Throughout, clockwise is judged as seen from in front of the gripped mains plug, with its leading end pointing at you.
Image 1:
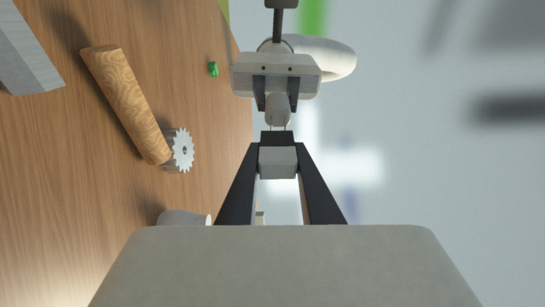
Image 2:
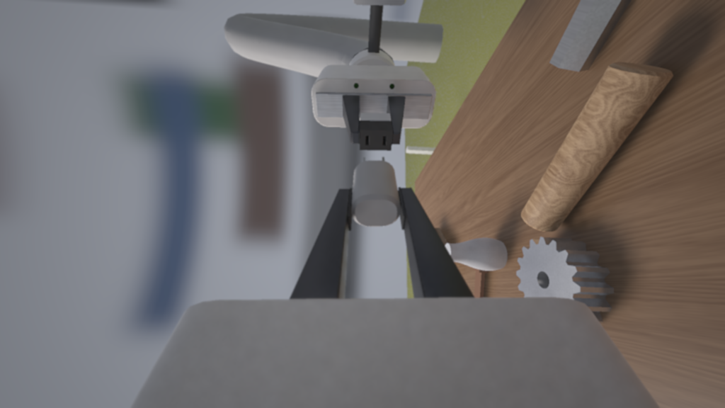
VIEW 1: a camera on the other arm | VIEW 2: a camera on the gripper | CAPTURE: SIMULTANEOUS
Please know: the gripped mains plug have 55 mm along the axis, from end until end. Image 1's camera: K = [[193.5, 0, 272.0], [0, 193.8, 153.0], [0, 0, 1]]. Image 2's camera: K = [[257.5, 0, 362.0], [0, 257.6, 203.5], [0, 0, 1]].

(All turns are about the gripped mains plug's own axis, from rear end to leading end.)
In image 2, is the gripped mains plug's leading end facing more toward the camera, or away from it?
away
